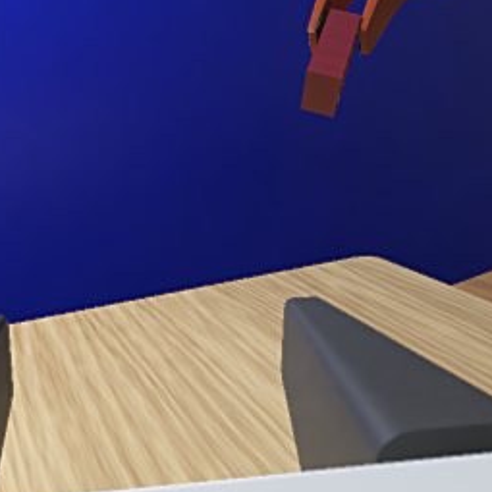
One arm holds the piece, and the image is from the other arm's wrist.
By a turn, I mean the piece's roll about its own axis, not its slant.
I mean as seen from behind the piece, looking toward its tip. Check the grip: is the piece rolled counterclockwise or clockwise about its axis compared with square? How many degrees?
Counterclockwise, 17°

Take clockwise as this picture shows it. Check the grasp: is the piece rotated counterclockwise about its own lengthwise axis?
No

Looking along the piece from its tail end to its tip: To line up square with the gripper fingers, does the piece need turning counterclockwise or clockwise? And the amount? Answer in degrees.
Clockwise, 17°

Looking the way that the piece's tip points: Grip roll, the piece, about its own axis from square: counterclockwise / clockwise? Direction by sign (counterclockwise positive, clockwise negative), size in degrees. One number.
17
